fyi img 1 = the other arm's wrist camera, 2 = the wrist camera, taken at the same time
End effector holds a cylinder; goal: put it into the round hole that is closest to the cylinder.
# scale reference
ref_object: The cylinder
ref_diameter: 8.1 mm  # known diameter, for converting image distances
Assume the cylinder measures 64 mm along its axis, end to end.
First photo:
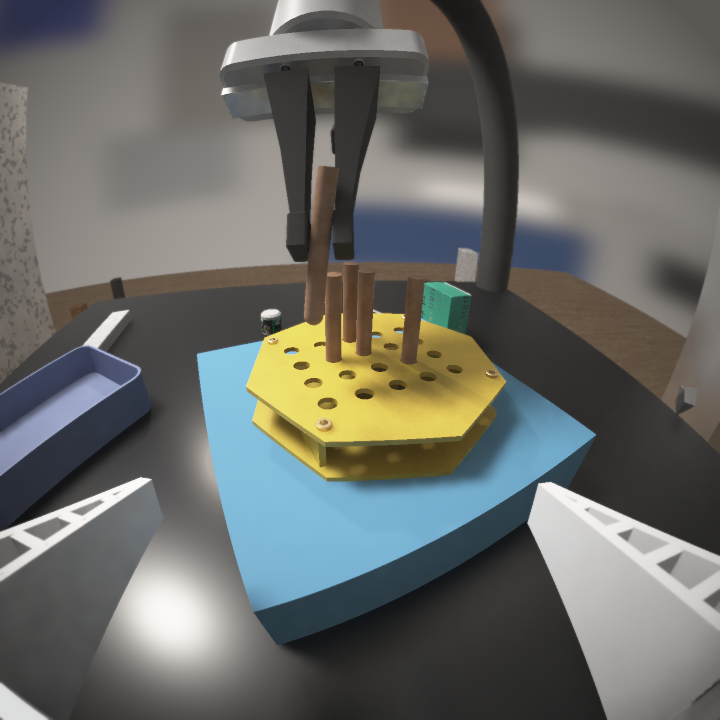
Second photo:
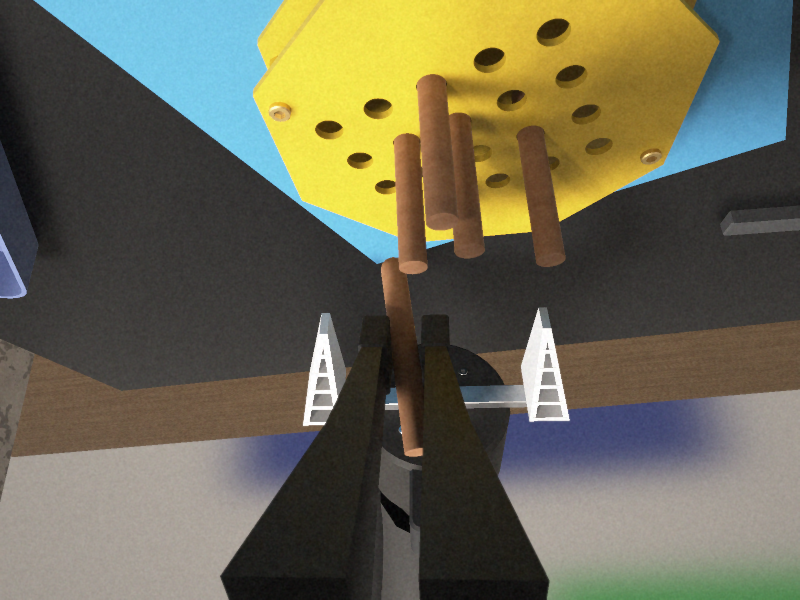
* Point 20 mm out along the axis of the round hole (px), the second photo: (388, 237)
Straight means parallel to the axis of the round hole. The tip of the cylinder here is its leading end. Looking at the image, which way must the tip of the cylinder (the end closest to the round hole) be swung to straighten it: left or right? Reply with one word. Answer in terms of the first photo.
right
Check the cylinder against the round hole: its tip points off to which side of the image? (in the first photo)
Left
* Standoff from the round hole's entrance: 29 mm
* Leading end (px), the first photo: (313, 324)
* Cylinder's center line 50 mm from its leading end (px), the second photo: (412, 404)
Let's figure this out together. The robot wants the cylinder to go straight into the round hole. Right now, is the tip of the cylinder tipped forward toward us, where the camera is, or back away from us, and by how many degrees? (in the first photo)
Forward toward us, 4 degrees.
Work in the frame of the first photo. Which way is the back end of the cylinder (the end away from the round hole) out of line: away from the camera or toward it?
Away from the camera
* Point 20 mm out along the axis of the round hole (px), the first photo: (311, 343)
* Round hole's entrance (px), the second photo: (387, 187)
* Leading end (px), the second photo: (391, 259)
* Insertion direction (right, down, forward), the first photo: [-0.03, 0.87, 0.49]
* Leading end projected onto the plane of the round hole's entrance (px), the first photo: (315, 382)
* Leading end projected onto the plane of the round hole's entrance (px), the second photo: (389, 187)
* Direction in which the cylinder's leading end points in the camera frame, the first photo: [-0.12, 0.90, 0.41]
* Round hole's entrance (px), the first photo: (313, 382)
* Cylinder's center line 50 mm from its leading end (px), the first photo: (324, 202)
